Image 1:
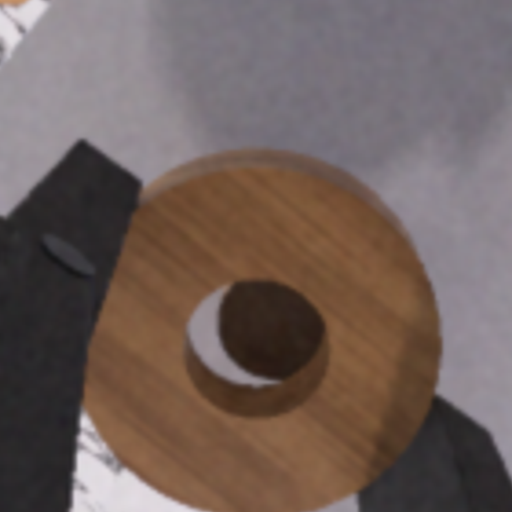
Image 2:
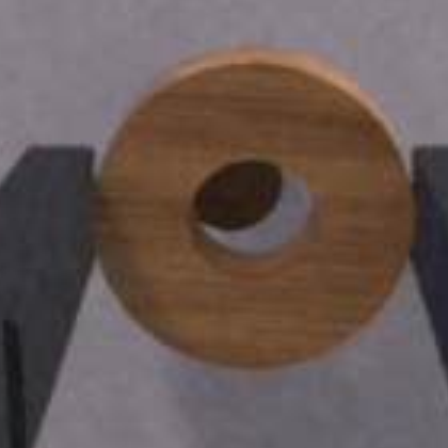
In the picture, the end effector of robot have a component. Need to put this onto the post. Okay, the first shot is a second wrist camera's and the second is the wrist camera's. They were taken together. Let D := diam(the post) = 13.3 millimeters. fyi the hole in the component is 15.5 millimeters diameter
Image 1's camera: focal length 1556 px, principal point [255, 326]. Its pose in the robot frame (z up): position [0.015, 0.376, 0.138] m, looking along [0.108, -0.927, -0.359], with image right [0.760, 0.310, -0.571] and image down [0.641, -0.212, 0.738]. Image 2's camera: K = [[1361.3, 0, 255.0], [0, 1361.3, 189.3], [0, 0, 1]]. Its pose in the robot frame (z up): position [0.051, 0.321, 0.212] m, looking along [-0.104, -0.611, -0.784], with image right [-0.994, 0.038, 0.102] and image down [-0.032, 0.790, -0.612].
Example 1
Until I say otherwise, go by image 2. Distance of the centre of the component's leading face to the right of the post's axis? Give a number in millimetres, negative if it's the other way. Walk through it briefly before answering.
Leading end at [252, 194], post at [232, 184]
Gap along the axis ≈ 4.3 mm
Pushed straight on, it lands at [250, 182]
Its miss has a component of 17.9 px to the right
Scale that way ≈ 7.67 px/mm
Offset = 17.9 / 7.67 = 2.3 mm
=> 2.3
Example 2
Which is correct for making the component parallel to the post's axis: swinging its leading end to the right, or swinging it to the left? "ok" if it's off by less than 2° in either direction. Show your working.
Leading end at [252, 194]
10 mm back along its center line: [252, 219]
If it were straight, that would be at [259, 224]
The difference has a component of 6.0 px to the left
At about 8.29 px/mm, that's 6.0 / 8.29 = 0.7 mm
Its back end leans asin(0.7 / 10) = 4° that way, so its leading end points to the right
=> Left
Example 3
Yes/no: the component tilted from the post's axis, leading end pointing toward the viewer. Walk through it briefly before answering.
Leading end at [252, 194]
10 mm back along its center line: [252, 219]
If it were straight, that would be at [259, 224]
The difference has a component of 6.0 px toward the viewer
At about 7.64 px/mm, that's 6.0 / 7.64 = 0.8 mm
Its back end leans asin(0.8 / 10) = 5° that way, so its leading end points away from the viewer
=> No
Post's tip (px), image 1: [275, 323]
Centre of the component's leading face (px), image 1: [256, 319]
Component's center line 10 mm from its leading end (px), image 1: [256, 347]
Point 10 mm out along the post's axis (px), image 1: [273, 342]
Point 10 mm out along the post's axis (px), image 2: [237, 213]
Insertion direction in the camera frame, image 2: [-0.09, -0.36, 0.93]
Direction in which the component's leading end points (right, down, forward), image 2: [0.00, -0.30, 0.95]
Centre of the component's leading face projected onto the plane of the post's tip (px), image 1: [257, 312]
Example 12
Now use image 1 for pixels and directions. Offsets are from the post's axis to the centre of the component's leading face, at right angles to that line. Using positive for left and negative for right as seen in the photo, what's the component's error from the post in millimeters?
+2.0 mm
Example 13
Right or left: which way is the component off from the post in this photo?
It's off to the left.
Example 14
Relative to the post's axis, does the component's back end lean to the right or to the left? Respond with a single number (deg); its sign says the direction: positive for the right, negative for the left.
2
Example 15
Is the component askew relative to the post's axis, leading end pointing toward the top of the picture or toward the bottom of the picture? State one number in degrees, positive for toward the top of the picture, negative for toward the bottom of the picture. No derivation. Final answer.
6
